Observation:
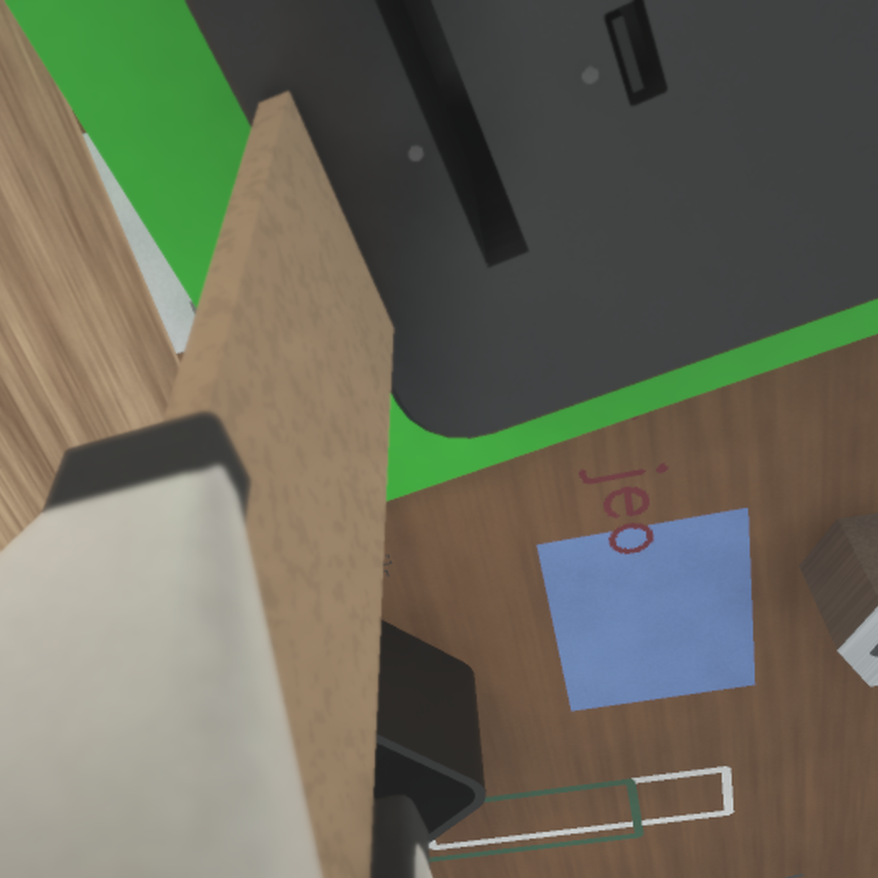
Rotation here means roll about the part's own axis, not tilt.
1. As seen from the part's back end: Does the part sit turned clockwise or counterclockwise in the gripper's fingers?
counterclockwise
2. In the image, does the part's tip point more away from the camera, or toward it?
away
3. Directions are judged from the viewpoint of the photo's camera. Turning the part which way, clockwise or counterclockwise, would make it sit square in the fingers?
clockwise
